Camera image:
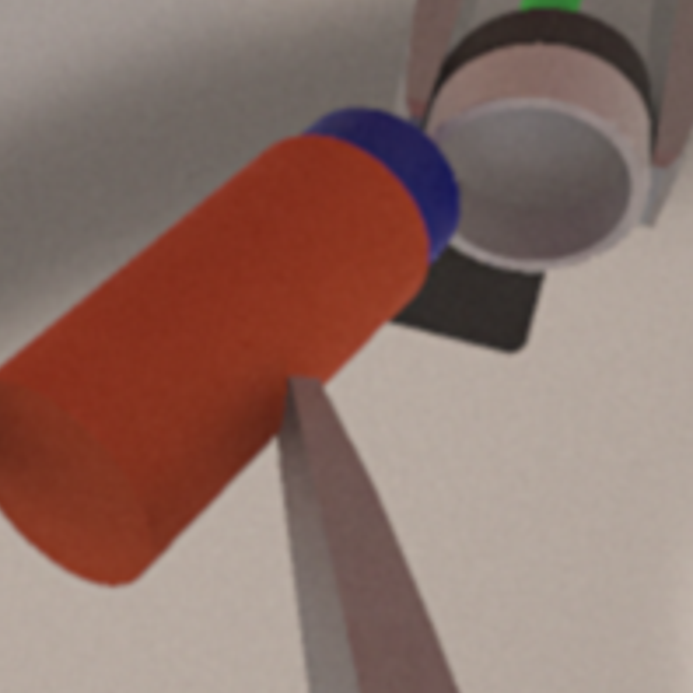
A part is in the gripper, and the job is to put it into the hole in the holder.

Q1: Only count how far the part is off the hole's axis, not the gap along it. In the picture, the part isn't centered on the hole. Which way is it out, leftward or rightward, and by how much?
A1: Leftward, 18.1 mm
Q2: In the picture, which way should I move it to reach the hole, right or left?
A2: right
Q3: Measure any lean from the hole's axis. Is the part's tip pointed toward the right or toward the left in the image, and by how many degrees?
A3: Toward the right, 20°
